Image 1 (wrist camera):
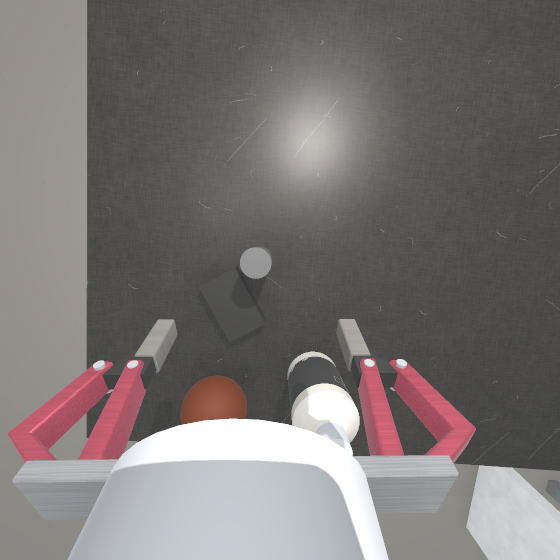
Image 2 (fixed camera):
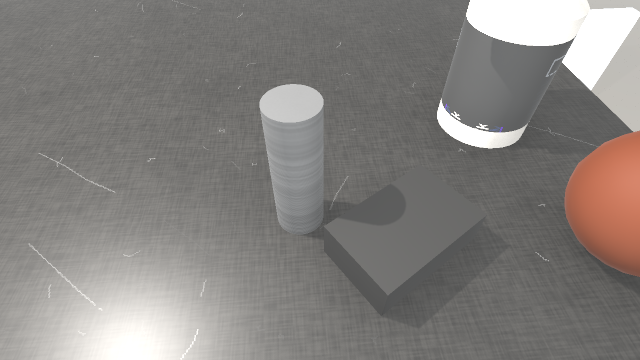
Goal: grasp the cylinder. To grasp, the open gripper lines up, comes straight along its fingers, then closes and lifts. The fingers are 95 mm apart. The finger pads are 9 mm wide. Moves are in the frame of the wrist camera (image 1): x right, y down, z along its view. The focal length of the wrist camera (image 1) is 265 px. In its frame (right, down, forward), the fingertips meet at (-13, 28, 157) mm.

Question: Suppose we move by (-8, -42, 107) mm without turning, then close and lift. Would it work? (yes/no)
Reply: yes

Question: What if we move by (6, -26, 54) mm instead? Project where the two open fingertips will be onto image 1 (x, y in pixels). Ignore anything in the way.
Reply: (210, 281) and (330, 282)

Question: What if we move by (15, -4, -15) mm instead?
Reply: (193, 325) and (370, 325)
